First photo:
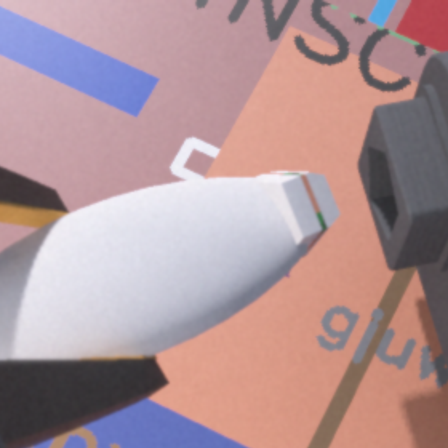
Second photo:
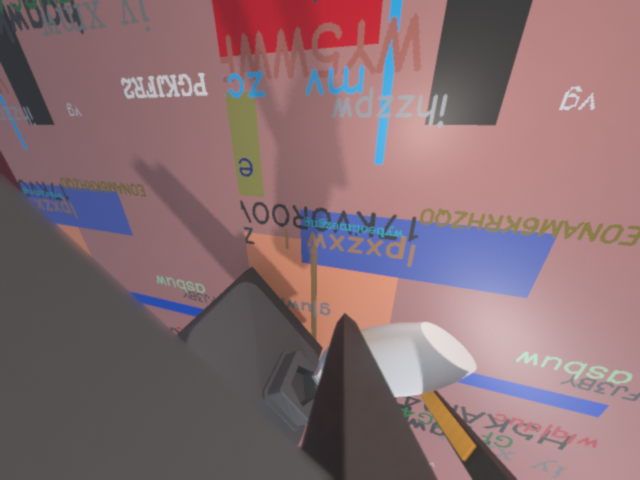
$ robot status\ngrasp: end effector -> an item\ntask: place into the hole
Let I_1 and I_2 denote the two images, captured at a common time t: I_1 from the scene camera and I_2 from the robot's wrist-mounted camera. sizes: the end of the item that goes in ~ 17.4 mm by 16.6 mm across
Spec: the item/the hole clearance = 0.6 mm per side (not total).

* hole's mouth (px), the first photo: (381, 190)
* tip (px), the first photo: (316, 202)
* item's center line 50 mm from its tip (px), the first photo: (103, 287)
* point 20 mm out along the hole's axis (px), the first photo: (280, 210)
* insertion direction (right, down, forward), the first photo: [0.97, -0.20, 0.11]
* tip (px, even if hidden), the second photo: (325, 376)
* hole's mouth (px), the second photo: (304, 384)
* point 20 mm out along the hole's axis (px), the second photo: (335, 375)
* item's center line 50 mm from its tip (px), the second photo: (384, 362)
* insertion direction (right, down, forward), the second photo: [-0.74, 0.48, 0.46]
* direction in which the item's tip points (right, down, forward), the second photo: [-0.38, 0.54, 0.75]
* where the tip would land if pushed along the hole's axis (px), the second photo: (308, 381)
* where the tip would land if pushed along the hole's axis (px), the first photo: (377, 190)
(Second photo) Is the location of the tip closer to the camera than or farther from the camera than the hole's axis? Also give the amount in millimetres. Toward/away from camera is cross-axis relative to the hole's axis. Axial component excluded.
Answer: farther, 2.7 mm
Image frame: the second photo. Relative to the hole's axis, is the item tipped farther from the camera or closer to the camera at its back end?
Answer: closer
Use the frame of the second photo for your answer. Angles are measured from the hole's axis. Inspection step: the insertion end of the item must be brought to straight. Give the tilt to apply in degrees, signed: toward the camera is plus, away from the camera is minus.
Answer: 27°
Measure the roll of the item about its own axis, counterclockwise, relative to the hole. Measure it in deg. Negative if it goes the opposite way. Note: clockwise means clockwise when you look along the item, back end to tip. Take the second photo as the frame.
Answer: -1
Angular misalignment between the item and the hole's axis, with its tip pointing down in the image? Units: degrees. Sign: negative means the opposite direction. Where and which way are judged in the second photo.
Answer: -1
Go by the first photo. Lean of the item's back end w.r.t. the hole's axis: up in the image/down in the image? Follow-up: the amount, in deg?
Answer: down, 8°
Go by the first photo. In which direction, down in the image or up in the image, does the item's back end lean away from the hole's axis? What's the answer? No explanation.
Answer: down
